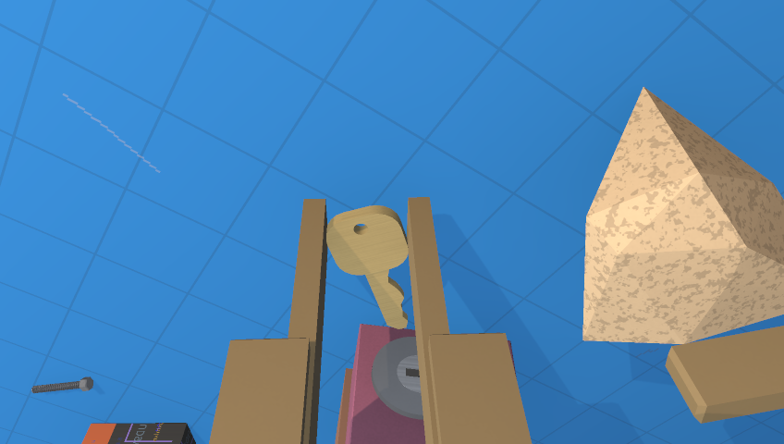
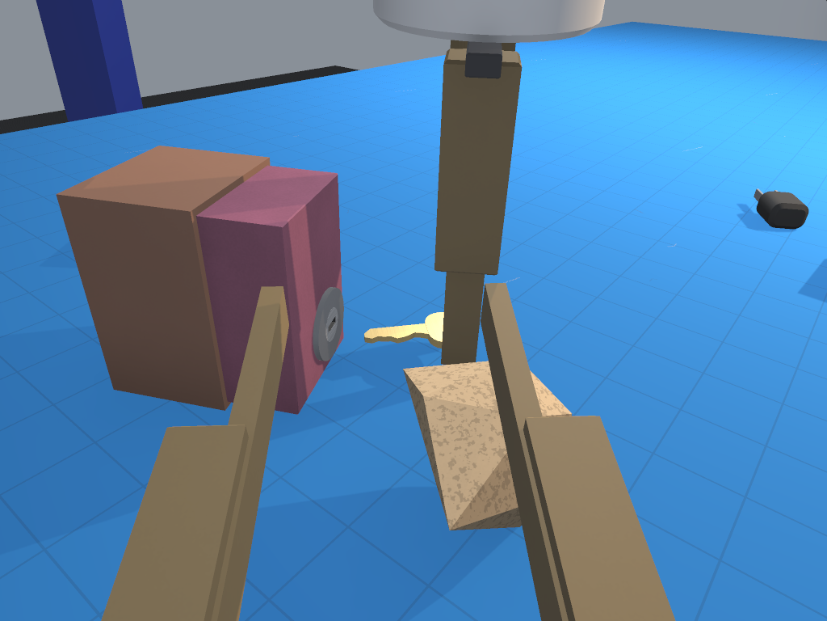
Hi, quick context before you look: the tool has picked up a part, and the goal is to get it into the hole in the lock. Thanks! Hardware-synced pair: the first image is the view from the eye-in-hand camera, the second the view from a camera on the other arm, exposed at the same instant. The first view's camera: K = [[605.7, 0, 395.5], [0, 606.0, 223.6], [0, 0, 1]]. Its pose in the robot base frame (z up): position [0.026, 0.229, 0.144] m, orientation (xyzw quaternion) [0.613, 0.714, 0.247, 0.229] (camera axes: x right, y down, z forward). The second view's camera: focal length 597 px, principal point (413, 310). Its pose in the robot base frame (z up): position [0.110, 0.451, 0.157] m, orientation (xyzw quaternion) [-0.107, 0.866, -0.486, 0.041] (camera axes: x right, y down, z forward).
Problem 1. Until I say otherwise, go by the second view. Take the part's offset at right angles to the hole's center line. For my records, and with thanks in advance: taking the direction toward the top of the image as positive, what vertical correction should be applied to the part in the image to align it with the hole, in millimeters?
+3.4 mm
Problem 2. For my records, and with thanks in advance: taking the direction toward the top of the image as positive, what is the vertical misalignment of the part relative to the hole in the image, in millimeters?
-3.4 mm
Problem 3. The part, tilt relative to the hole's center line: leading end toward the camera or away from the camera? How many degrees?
toward, 19 degrees
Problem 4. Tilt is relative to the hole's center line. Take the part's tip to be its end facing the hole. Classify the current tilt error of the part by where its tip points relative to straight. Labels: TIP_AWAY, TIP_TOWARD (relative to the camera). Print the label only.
TIP_TOWARD
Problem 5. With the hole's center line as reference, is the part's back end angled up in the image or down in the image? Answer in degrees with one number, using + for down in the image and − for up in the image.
-15
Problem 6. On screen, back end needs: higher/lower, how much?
Lower, 15°
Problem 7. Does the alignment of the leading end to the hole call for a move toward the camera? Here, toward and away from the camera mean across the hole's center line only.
yes
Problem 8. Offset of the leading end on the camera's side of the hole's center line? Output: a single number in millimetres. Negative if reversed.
-11.4
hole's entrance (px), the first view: (419, 373)
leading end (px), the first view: (402, 325)
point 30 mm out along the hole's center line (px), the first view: (436, 310)
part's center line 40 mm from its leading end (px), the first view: (365, 235)
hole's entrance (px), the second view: (331, 324)
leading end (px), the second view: (364, 337)
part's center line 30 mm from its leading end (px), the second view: (433, 331)
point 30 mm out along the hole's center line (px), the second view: (402, 335)
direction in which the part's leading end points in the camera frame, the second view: [-0.98, 0.09, -0.16]
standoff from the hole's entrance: 11.6 mm
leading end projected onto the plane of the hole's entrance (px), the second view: (338, 333)
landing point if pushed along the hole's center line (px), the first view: (397, 348)
